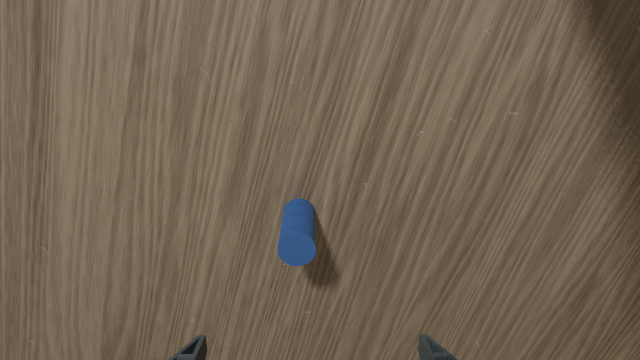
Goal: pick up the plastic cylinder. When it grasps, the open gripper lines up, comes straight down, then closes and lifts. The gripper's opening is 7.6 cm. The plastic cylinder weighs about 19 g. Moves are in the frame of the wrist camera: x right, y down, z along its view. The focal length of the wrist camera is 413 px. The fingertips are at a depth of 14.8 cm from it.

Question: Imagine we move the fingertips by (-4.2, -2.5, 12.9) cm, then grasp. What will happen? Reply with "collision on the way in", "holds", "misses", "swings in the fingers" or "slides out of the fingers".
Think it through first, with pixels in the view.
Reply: Open fingertips: (197, 228) and (311, 228)
Their height above the table: 1.9 cm
Way in: a finger hits the plastic cylinder at (313, 257).
Answer: collision on the way in
